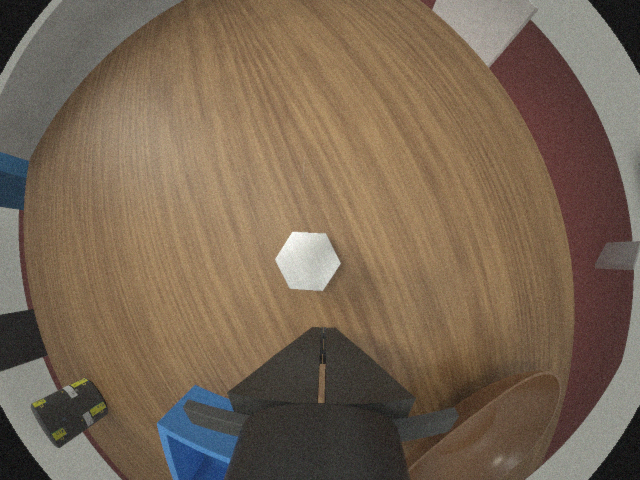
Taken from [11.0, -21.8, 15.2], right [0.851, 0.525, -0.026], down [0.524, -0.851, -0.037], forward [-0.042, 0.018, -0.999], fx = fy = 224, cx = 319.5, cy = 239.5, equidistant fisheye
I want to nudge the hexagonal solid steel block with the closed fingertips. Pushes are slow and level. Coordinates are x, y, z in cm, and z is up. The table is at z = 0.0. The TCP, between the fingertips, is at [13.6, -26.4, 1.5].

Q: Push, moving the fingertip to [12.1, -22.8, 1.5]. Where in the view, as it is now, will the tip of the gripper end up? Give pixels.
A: [333, 272]

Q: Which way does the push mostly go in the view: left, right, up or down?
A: up

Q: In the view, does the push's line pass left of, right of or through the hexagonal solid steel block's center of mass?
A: Right of it

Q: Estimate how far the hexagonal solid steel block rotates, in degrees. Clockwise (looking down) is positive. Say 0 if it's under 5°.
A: -21

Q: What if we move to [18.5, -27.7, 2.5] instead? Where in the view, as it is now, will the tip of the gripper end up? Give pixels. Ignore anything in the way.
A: [374, 383]

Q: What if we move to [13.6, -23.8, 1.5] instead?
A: [345, 298]

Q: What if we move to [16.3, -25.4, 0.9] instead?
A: [363, 334]

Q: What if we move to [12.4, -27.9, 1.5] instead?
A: [294, 339]
